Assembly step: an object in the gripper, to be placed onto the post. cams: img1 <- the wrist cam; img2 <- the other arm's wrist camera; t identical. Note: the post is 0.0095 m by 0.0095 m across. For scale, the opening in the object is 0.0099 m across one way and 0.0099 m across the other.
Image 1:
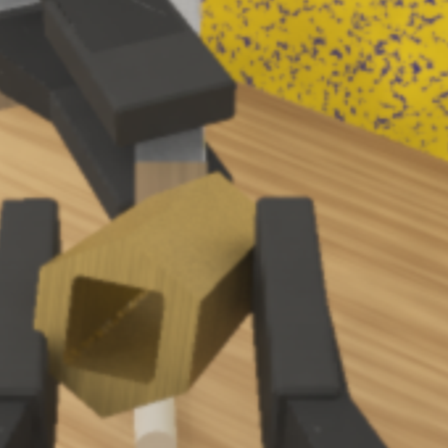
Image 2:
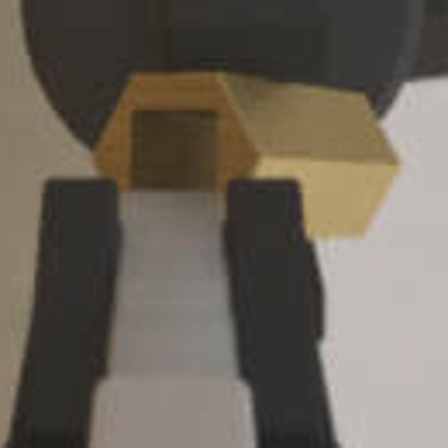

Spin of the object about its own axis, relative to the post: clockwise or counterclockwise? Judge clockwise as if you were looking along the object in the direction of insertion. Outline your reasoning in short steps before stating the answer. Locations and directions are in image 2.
Across its leading end, its midline runs from (173, 242) to (174, 73)
Matched to the post, that would run from (167, 242) to (179, 73)
So it's rolled about 4° clockwise
Answer: clockwise

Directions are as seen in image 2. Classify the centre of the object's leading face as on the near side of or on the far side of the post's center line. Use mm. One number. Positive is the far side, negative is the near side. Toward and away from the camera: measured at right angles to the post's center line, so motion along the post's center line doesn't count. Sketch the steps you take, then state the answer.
Image 2: leading end at (173, 157), post at (172, 239)
Image 1: leading end at (207, 245), post at (170, 189)
Let g be the gap along the axis, d the offset away from image 2's camera, and s the offset to the right in image 2
s ≈ 0.1 mm
In image 2 it looks 8.1 mm out along the axis: 0.33 g - 0.95 d = 8.1
In image 1 it looks 7.2 mm out along the axis: 0.63 g - 0.01 d - 0.78 s = 7.2
Solving: g = 11.5 mm, d = -4.5 mm
Answer: -4.5

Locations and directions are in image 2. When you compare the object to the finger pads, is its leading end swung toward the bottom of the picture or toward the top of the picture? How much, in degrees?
16° up

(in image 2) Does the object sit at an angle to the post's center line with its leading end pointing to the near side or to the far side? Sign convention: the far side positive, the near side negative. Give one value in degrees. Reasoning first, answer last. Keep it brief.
Leading end at (173, 157)
30 mm back along its center line: (292, 164)
If it were straight, that would be at (173, 84)
The difference has a component of 68.8 px to the far side
At about 8.35 px/mm, that's 68.8 / 8.35 = 8.2 mm
Its rear end leans asin(8.2 / 30) = 16° that way, so its leading end points to the near side
Answer: -16
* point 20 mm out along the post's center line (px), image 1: (172, 290)
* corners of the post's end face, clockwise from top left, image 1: (135, 161), (206, 161), (205, 216), (136, 216)
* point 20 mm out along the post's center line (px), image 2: (172, 177)
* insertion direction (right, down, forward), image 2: [0.00, 0.31, -0.95]
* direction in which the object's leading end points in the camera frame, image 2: [-0.46, 0.00, -0.89]
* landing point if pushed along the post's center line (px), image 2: (173, 192)
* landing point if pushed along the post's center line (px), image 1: (204, 188)
